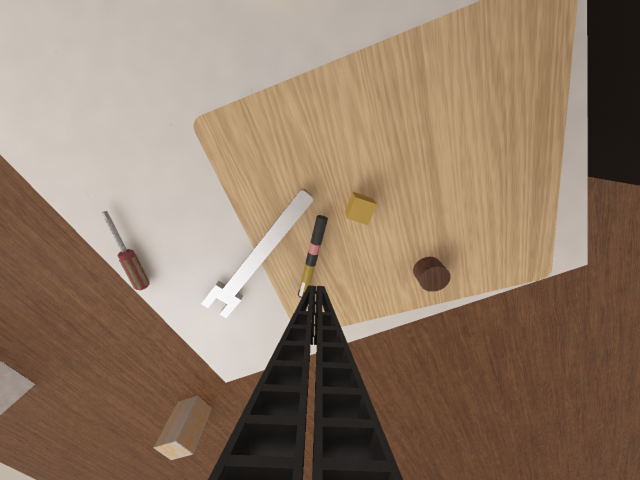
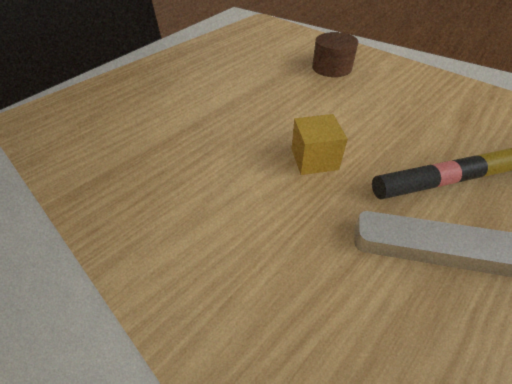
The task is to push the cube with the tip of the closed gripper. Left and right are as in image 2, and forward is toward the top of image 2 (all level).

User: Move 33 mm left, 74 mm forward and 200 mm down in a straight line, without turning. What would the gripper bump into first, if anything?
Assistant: The cube
